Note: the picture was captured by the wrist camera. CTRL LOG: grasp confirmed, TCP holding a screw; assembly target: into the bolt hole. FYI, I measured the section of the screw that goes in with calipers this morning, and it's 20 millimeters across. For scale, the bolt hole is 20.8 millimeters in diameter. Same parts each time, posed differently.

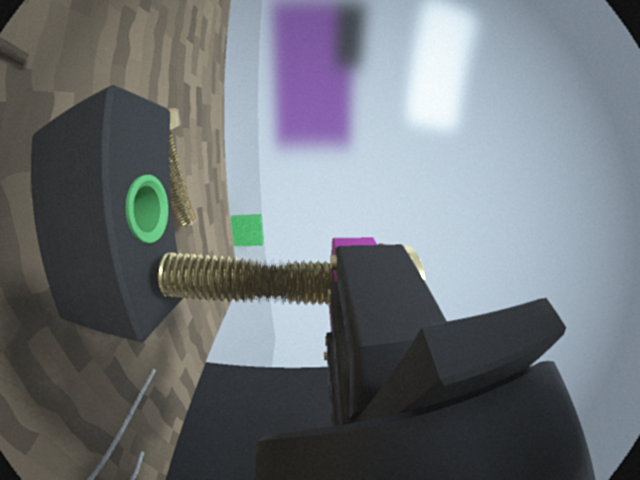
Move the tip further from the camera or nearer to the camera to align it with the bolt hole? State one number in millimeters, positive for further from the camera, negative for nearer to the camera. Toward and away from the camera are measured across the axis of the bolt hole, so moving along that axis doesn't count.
-4
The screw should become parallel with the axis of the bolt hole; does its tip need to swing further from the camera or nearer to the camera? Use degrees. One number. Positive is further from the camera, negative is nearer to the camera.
8
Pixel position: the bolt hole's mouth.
(150, 208)
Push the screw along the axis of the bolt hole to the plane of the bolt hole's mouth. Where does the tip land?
(157, 273)
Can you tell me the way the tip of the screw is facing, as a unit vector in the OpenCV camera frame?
[-0.98, -0.06, -0.18]

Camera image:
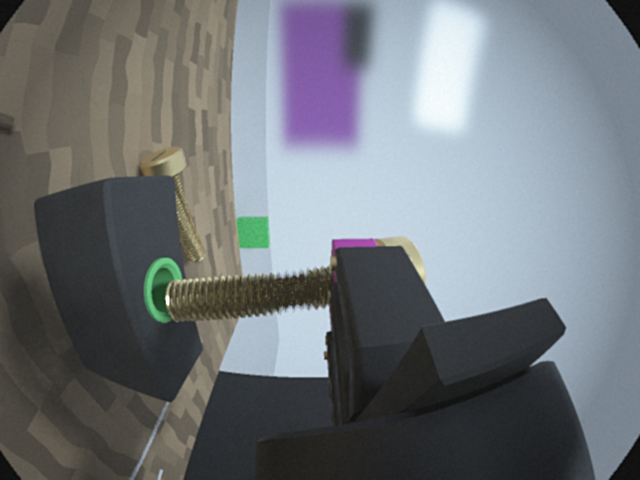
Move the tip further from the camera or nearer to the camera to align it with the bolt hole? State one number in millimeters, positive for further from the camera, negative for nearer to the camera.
-5
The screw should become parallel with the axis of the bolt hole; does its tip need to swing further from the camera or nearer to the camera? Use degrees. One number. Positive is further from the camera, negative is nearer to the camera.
5
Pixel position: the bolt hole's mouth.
(167, 290)
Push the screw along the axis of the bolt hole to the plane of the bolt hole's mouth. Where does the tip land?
(172, 300)
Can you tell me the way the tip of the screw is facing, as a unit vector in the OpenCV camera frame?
[-0.99, 0.10, -0.12]

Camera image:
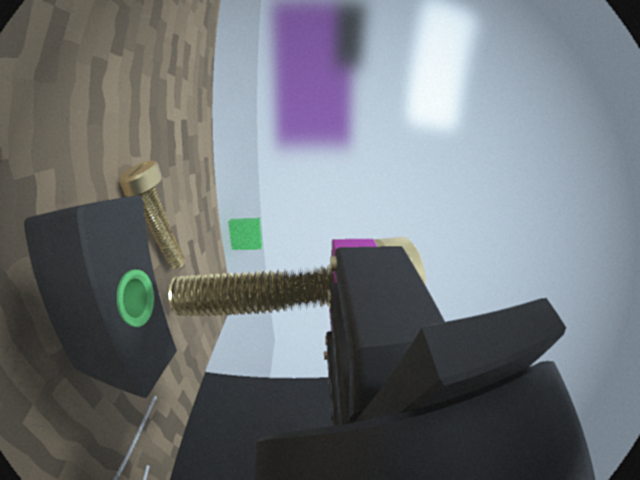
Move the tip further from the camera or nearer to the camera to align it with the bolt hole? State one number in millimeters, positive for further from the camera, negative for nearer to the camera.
-2
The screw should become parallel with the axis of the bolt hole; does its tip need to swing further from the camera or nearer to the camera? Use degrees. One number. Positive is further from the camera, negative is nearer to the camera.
1
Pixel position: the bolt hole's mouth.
(138, 298)
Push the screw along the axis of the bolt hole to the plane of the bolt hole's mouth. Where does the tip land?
(140, 292)
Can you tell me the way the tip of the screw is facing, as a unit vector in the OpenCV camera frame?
[-0.99, 0.09, -0.07]

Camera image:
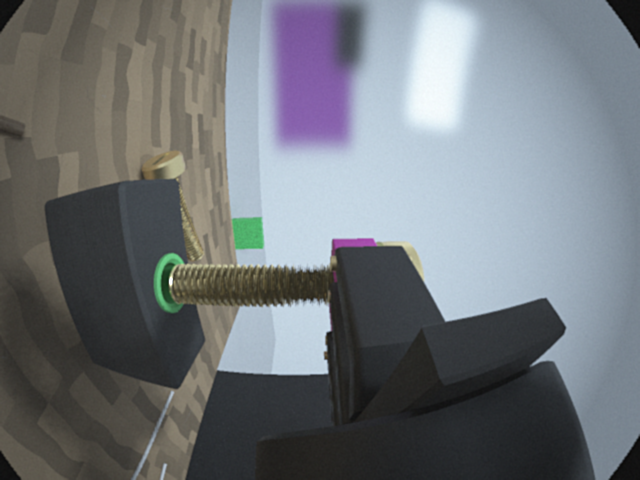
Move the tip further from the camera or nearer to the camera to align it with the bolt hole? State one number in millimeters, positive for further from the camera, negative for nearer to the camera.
0
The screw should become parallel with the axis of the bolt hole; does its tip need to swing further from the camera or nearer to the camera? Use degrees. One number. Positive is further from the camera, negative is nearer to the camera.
0
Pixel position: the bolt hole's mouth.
(174, 283)
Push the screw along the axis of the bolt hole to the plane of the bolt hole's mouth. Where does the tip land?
(174, 283)
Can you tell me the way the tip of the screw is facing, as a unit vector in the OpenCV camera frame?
[-1.00, 0.02, -0.03]

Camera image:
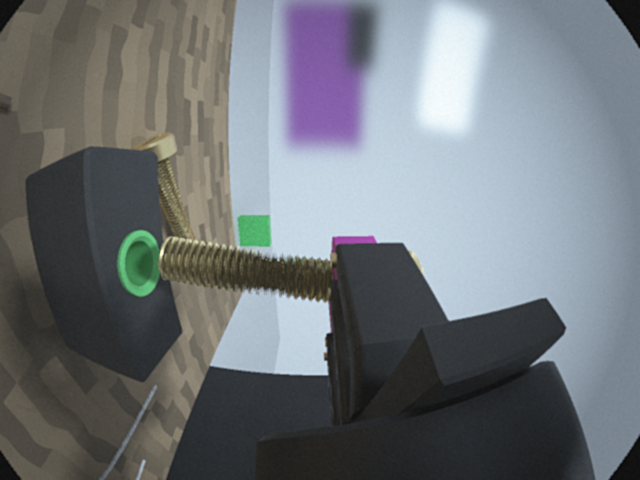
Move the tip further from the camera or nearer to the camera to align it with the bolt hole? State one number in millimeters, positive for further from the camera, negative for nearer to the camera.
-4
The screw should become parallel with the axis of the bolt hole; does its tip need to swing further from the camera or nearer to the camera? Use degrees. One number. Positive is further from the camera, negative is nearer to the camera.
11
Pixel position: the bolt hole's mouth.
(143, 263)
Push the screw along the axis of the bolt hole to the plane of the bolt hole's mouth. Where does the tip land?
(148, 256)
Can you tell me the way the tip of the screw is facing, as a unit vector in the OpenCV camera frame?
[-0.98, -0.14, -0.17]
